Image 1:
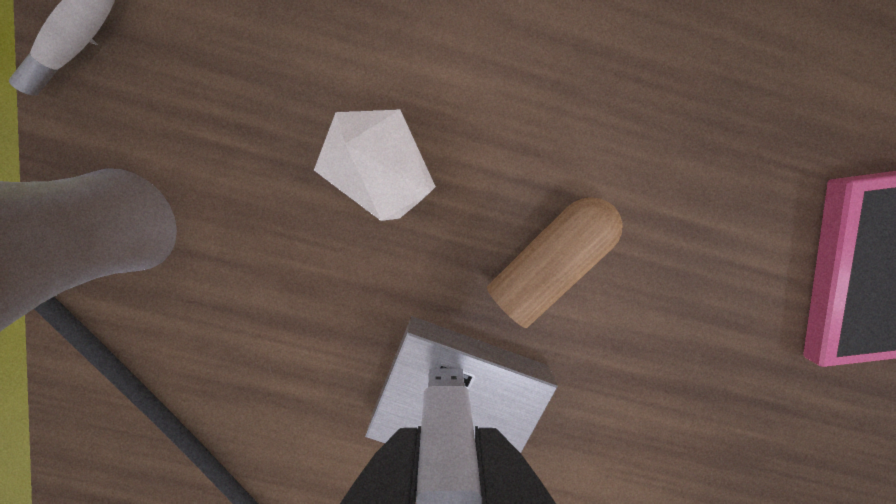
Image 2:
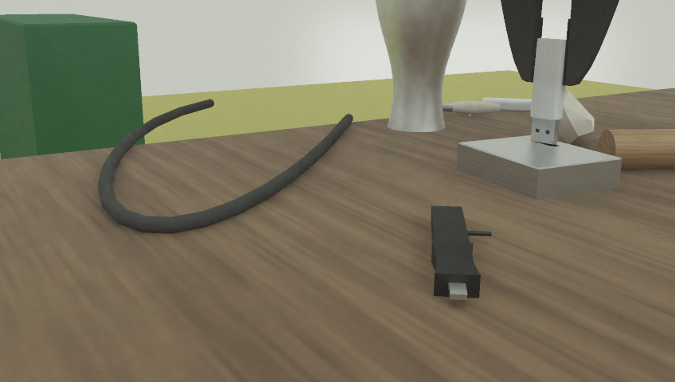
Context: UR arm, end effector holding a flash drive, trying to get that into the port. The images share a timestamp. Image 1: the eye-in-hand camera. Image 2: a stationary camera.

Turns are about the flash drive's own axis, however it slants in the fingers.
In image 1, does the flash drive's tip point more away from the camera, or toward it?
away
